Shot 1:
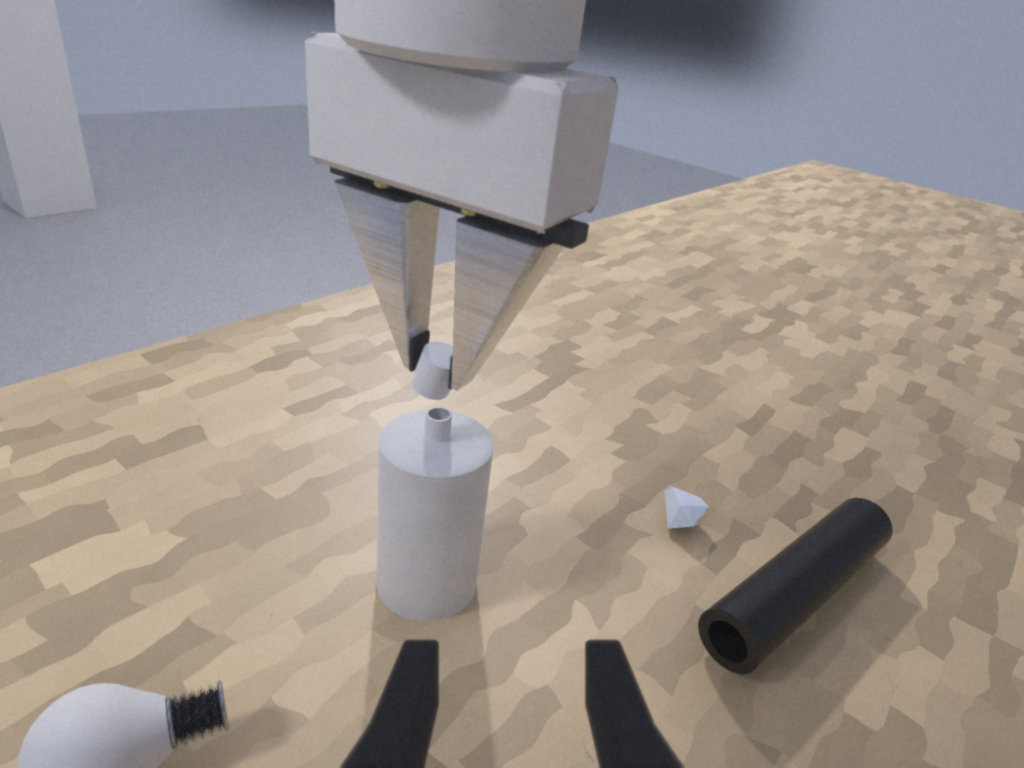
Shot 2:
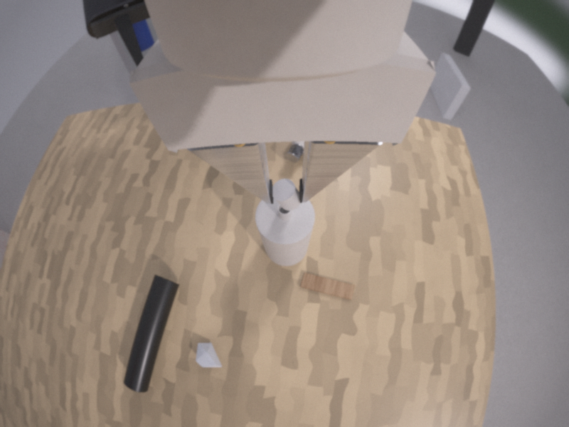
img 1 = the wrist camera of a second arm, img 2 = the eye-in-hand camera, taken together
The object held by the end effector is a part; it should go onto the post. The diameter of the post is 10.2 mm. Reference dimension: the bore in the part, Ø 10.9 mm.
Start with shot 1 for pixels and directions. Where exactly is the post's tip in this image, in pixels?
(438, 413)

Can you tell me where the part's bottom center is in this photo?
(430, 386)

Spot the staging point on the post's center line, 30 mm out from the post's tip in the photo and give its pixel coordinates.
(443, 345)

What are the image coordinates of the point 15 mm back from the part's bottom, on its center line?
(442, 357)

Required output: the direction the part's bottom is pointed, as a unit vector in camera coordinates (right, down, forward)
[-0.37, 0.72, 0.59]

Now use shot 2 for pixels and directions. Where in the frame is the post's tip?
(284, 208)

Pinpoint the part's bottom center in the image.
(290, 200)

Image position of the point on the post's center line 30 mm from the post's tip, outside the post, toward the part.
(283, 187)

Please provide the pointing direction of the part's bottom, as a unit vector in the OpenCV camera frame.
[0.32, 0.35, 0.88]

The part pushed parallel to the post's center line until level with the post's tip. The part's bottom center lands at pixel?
(290, 207)

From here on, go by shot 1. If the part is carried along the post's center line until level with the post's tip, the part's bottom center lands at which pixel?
(428, 410)

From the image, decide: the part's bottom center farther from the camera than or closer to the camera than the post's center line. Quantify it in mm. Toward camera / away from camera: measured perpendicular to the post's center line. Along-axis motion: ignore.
farther, 2 mm

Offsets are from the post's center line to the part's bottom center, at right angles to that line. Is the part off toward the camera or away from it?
away

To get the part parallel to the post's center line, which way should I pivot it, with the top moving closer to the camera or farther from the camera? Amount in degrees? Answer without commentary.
farther, 9°

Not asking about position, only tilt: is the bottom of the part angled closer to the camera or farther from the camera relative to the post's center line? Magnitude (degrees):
farther, 9°

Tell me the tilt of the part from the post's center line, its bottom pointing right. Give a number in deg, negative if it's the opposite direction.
-15
